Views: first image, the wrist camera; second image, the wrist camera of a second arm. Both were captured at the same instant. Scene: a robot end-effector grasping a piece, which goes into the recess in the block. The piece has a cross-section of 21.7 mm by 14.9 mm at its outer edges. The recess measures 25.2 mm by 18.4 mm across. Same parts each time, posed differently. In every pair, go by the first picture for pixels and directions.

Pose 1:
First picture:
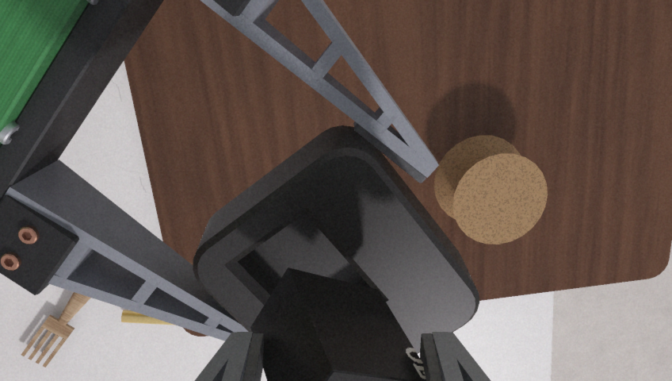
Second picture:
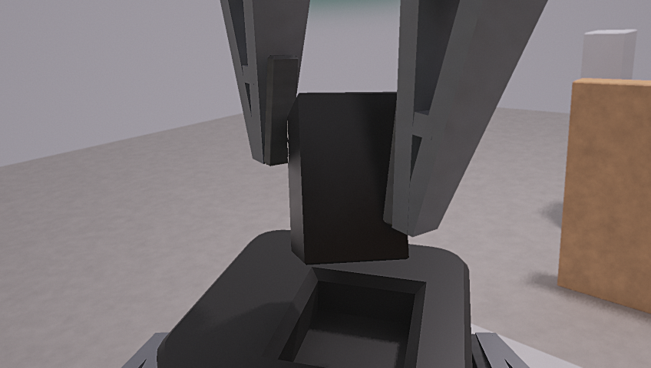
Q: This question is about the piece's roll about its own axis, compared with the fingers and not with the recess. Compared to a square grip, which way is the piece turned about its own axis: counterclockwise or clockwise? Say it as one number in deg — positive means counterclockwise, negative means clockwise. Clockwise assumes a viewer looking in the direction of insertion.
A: -33
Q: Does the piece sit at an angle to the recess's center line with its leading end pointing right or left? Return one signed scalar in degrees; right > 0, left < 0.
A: -19
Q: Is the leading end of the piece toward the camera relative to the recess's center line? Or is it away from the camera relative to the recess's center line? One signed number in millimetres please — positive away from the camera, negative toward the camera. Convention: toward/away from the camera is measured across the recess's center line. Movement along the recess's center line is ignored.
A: -1
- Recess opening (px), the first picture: [308, 282]
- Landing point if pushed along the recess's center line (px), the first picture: [316, 277]

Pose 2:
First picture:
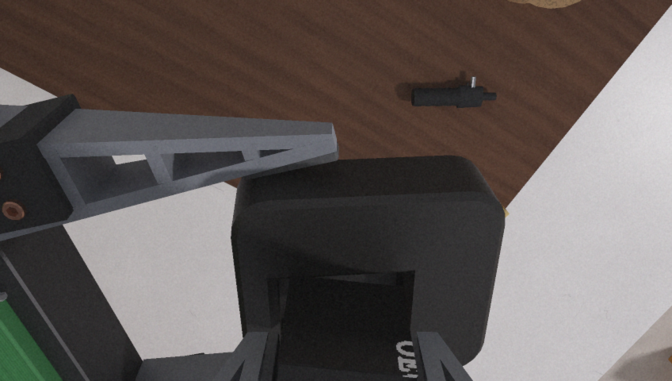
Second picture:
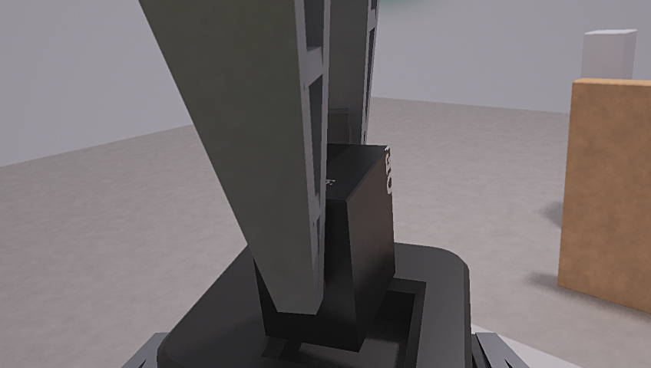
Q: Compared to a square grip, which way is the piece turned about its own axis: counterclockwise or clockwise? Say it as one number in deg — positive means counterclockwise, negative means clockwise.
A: -7
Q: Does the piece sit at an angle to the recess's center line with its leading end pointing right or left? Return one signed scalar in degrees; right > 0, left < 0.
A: 5
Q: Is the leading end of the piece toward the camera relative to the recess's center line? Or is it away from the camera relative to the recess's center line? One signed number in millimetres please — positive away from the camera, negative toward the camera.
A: -3
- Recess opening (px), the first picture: [341, 316]
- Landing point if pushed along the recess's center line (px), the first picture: [340, 305]

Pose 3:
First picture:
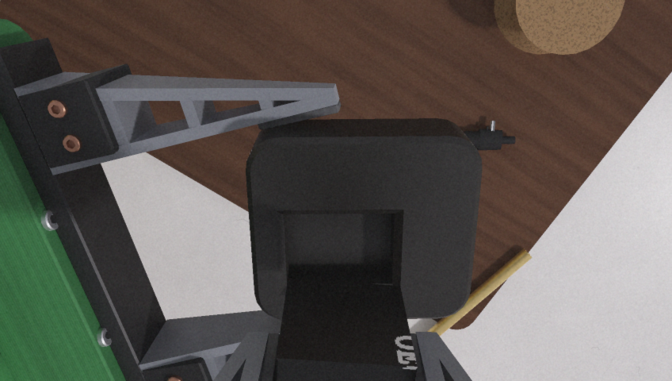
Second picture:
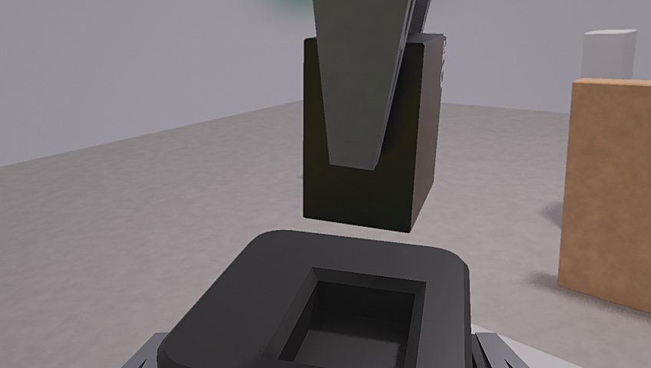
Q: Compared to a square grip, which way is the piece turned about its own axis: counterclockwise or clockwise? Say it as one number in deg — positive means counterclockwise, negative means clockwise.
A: -5
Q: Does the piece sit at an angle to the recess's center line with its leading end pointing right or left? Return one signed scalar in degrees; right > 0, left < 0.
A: 0
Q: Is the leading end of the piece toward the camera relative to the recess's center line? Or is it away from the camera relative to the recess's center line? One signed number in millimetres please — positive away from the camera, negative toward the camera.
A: 2
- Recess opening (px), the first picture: [339, 253]
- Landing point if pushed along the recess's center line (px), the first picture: [339, 262]
